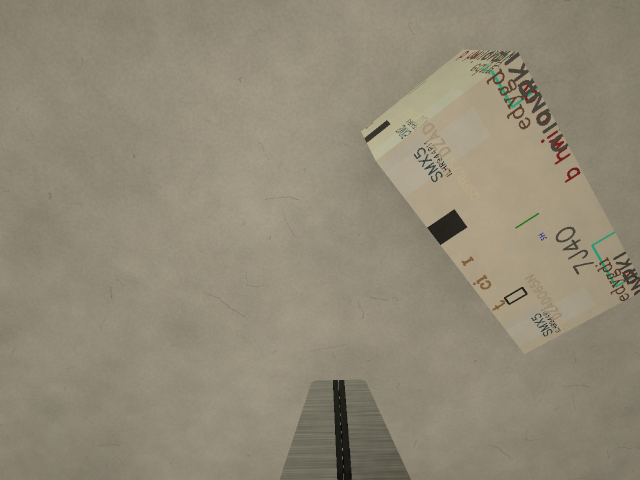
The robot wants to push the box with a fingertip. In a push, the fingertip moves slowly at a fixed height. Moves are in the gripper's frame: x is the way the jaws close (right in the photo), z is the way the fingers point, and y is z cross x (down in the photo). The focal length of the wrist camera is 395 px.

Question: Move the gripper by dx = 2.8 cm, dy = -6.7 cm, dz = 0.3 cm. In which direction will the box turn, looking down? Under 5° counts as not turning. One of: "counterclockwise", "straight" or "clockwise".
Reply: clockwise

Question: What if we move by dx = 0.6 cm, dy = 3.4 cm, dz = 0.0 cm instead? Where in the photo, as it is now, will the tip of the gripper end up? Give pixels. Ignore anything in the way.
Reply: [355, 447]

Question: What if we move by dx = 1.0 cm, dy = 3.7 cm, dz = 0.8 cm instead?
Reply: [362, 432]
